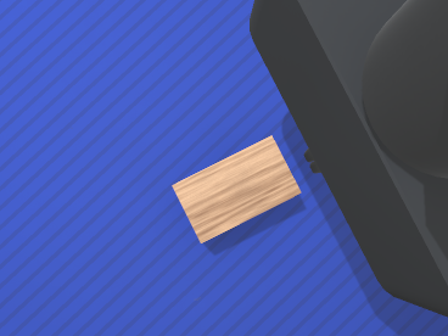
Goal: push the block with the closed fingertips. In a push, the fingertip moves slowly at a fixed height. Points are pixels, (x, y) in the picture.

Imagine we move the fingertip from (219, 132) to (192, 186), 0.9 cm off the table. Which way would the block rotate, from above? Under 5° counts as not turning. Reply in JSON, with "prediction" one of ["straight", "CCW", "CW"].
{"prediction": "CCW"}
